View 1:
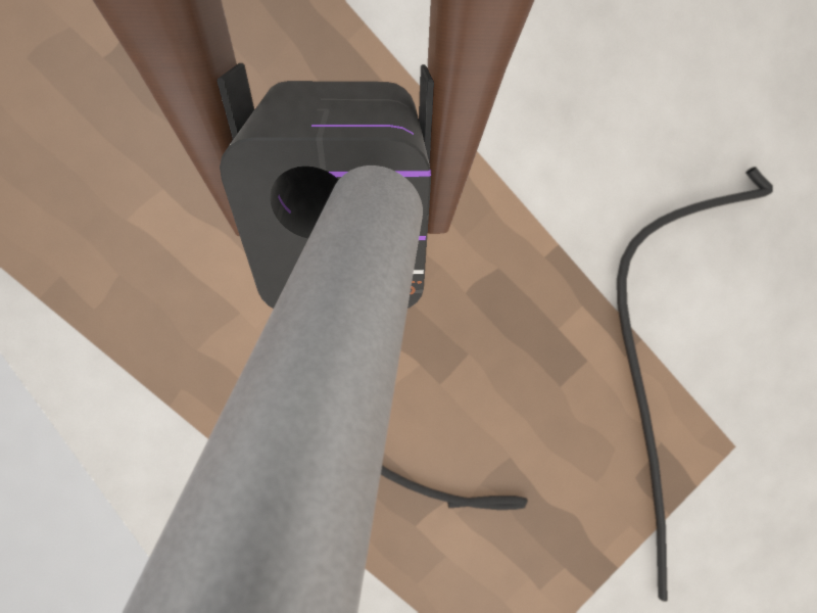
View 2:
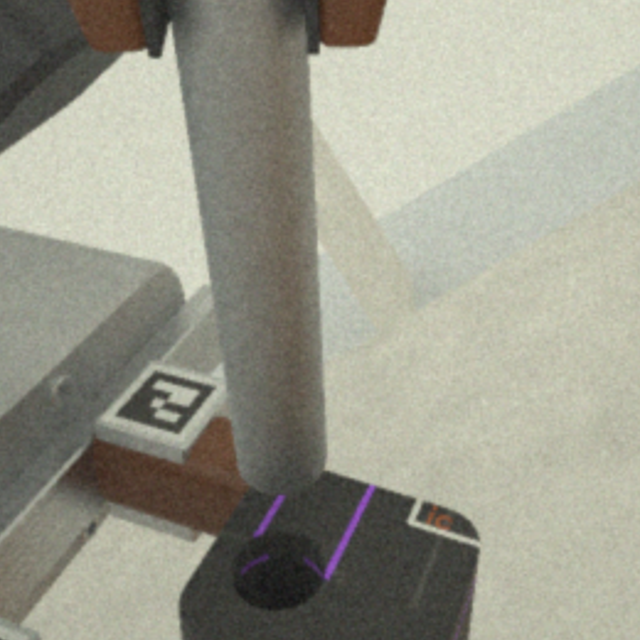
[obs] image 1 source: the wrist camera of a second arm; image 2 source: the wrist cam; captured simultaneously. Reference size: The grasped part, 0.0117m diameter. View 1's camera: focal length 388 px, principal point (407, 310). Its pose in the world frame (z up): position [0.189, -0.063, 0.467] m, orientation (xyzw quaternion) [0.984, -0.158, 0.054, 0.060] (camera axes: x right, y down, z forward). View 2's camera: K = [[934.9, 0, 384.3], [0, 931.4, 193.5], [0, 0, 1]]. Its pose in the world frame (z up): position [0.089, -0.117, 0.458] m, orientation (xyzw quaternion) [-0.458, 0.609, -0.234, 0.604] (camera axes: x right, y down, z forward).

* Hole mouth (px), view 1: (311, 205)
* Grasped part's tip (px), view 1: (376, 210)
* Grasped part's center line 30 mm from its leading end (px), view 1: (307, 429)
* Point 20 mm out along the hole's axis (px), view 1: (290, 294)
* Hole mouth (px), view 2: (278, 568)
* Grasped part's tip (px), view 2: (282, 455)
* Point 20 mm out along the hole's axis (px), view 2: (274, 452)
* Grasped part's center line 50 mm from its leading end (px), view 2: (252, 150)
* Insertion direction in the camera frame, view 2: [-0.04, 0.87, 0.49]
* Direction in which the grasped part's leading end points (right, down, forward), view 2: [-0.01, 0.77, 0.64]
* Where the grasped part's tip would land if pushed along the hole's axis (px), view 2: (283, 502)
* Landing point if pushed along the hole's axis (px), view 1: (376, 179)

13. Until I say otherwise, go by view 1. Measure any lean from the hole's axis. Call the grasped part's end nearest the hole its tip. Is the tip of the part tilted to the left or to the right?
The tip is tilted to the right.

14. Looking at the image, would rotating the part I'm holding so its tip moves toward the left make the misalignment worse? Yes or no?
No

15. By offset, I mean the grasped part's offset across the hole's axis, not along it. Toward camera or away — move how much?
5.9 mm away from the camera.

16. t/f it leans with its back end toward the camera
false

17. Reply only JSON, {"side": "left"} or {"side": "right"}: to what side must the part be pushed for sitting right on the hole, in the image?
{"side": "left"}
